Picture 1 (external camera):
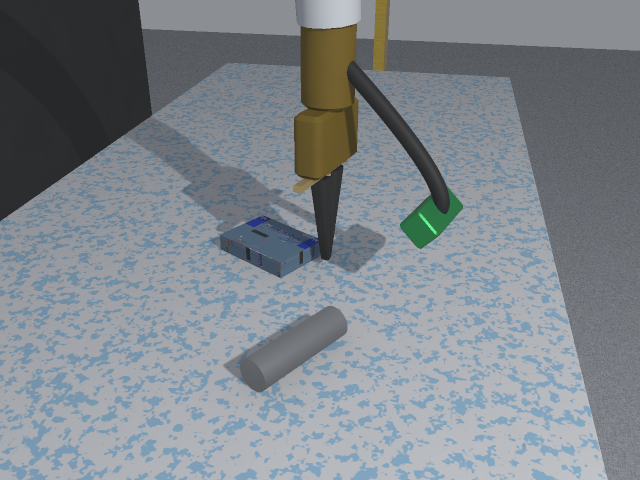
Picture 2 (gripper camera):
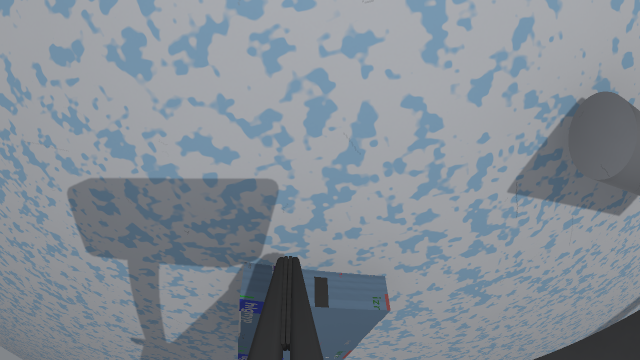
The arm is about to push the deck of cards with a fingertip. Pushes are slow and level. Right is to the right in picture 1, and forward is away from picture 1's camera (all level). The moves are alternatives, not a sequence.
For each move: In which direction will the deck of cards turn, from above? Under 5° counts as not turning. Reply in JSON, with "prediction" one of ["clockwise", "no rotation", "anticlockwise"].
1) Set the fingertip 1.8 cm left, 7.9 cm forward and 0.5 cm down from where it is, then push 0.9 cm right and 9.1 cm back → {"prediction": "clockwise"}
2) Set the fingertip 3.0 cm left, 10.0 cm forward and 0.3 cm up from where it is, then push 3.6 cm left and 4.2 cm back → {"prediction": "anticlockwise"}
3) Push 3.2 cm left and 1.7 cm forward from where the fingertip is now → {"prediction": "no rotation"}
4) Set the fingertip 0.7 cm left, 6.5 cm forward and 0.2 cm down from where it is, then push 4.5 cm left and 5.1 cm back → {"prediction": "clockwise"}
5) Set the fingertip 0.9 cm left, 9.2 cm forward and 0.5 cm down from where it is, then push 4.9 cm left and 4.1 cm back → {"prediction": "anticlockwise"}
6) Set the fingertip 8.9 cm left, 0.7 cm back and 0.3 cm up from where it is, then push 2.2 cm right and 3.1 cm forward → {"prediction": "clockwise"}
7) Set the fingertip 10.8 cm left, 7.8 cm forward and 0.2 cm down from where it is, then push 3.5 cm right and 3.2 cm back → {"prediction": "no rotation"}
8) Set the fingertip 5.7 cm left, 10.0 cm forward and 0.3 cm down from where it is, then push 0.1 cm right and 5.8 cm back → {"prediction": "anticlockwise"}
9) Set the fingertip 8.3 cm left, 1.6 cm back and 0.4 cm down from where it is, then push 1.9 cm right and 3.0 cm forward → {"prediction": "no rotation"}
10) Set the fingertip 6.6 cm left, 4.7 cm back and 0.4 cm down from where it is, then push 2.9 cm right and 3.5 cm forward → {"prediction": "anticlockwise"}
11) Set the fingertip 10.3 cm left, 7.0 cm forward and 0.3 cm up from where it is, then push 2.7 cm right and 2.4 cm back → {"prediction": "no rotation"}
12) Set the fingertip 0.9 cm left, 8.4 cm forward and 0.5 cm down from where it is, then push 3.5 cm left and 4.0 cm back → {"prediction": "no rotation"}
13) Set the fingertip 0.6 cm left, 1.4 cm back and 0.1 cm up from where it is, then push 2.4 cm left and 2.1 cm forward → {"prediction": "no rotation"}
